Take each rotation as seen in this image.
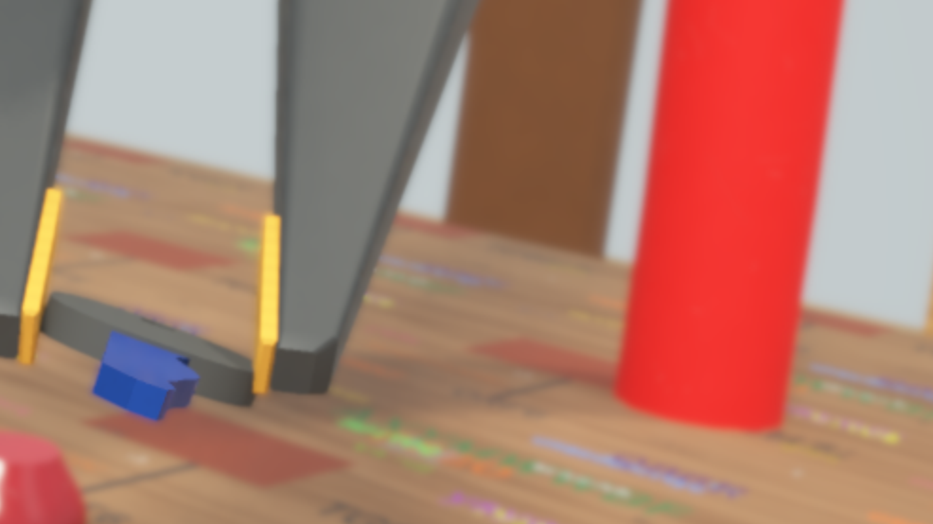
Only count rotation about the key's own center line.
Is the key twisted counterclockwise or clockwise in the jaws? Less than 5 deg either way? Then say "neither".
clockwise

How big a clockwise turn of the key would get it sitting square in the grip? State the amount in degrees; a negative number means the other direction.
-13
